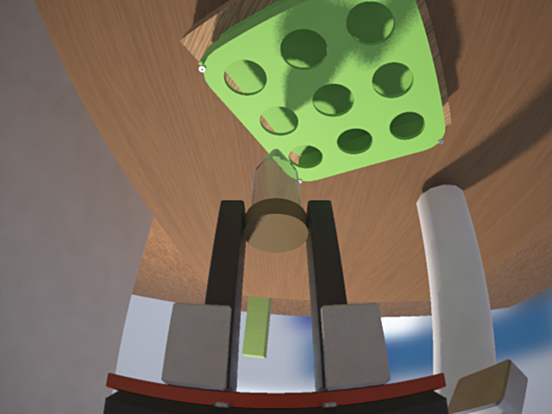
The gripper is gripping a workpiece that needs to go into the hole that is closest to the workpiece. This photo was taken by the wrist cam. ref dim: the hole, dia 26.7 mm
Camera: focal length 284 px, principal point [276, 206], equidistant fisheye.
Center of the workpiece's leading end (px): [275, 152]
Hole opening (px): [279, 121]
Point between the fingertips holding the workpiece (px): [276, 212]
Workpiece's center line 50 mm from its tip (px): [275, 210]
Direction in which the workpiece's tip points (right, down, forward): [0.00, -0.74, 0.68]
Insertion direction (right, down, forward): [0.08, -0.84, 0.54]
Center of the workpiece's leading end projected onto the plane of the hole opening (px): [278, 128]
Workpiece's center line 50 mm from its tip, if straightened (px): [268, 219]
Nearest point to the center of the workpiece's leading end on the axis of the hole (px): [276, 145]

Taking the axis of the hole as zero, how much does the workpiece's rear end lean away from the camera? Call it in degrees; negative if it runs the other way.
-10.4

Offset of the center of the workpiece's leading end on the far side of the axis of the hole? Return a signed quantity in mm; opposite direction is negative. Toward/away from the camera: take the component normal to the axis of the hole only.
6.7

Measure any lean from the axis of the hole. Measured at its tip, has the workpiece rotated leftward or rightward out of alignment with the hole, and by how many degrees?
Leftward, 3.9°
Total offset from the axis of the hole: 6.8 mm
